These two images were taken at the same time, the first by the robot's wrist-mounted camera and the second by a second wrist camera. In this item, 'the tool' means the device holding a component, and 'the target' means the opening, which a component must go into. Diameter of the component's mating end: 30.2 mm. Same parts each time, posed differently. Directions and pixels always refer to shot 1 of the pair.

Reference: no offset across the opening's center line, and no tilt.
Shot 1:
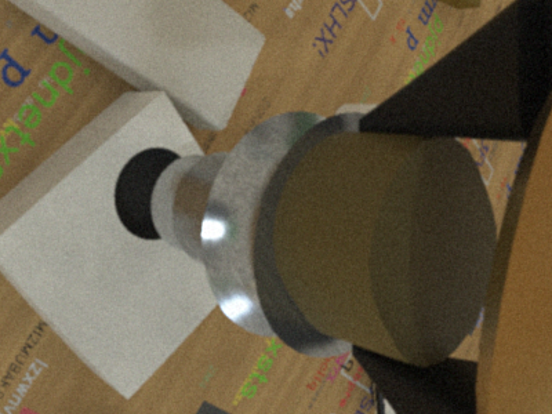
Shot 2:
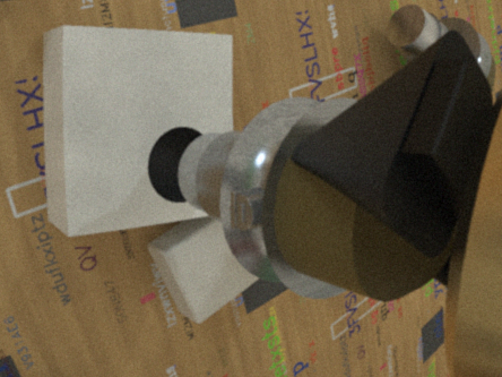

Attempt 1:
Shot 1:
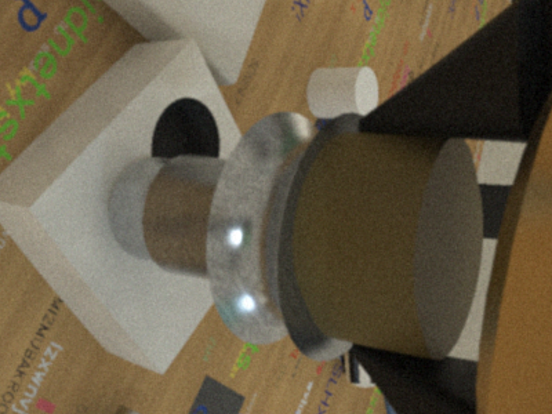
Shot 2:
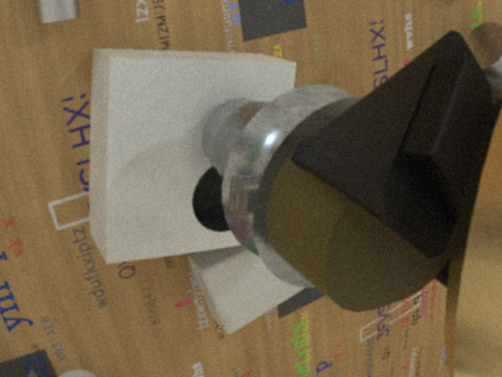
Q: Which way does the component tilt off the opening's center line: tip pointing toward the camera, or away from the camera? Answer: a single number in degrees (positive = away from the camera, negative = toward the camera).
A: -1
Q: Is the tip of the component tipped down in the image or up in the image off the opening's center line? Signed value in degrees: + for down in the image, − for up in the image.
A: 0
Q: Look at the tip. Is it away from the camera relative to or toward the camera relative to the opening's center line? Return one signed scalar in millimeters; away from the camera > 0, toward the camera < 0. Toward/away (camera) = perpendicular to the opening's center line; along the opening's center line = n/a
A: -17.7
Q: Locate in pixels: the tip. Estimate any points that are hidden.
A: x=146, y=208
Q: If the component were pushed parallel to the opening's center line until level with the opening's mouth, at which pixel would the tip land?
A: x=139, y=206

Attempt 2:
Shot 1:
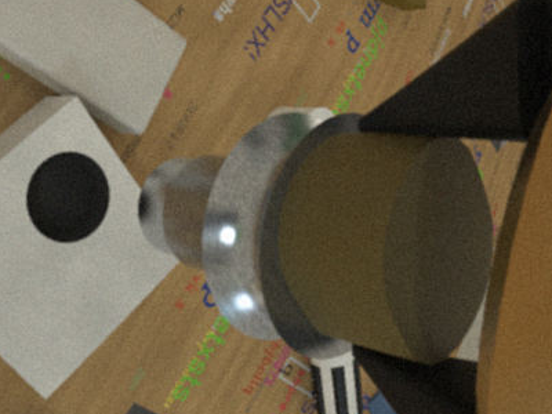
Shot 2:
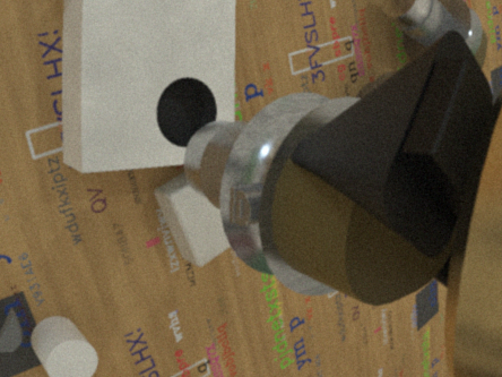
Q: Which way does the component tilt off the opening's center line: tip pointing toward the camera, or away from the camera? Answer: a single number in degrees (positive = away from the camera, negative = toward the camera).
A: -3
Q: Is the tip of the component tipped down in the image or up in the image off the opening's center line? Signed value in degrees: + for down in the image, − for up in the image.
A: 1
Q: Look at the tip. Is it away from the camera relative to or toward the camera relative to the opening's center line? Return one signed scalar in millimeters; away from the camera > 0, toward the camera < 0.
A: 17.0
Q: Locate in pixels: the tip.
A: x=177, y=206
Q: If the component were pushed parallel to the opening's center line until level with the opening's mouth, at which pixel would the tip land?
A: x=115, y=191

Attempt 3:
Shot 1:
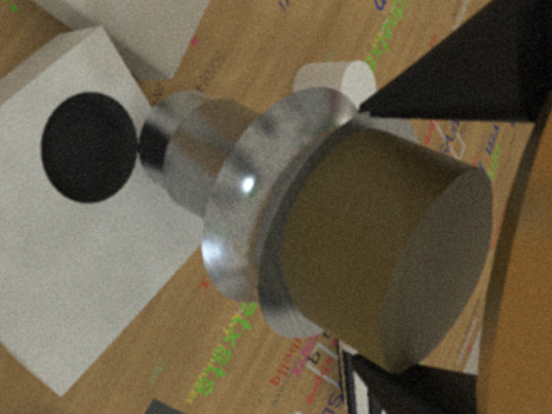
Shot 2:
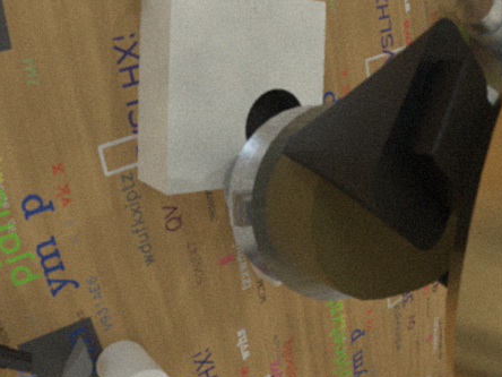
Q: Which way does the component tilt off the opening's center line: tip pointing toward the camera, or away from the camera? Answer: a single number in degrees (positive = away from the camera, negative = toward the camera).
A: -3
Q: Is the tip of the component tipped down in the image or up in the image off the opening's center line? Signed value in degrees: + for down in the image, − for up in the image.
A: -16
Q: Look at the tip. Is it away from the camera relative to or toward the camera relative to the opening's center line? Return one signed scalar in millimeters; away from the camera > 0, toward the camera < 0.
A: 25.4
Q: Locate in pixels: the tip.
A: x=178, y=137
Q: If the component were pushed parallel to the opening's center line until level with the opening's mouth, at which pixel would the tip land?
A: x=164, y=136
